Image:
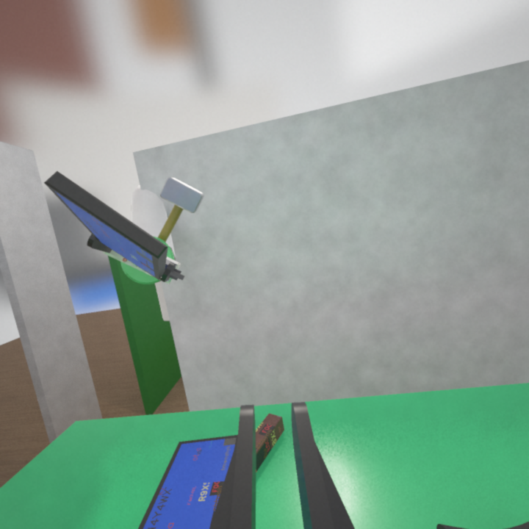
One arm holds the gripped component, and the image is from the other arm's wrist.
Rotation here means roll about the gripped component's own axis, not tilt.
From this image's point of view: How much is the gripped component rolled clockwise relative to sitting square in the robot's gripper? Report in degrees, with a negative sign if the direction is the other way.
8
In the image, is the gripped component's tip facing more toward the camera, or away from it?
toward
